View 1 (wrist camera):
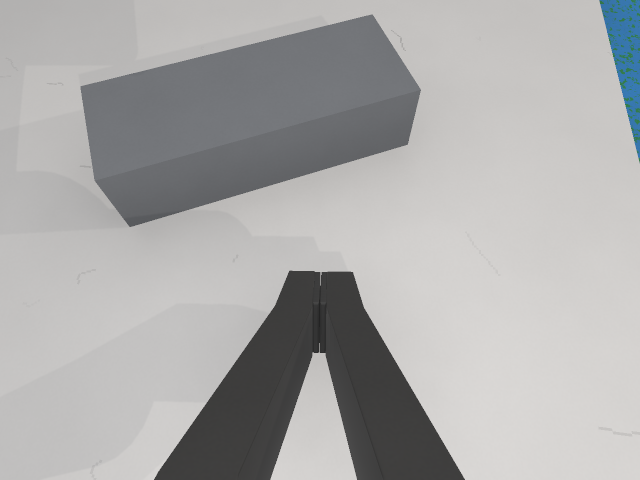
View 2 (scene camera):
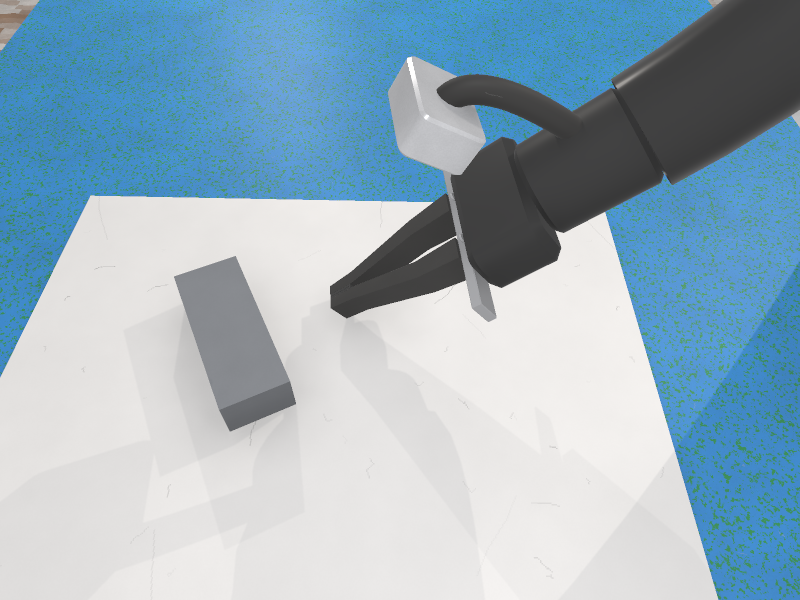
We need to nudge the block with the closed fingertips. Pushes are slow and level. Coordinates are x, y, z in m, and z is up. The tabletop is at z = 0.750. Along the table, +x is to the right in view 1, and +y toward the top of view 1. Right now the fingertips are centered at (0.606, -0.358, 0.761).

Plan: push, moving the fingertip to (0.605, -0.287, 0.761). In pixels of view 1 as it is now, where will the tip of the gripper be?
(319, 116)

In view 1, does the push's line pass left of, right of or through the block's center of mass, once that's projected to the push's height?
Right of it

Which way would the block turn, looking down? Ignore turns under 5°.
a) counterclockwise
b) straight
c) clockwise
a
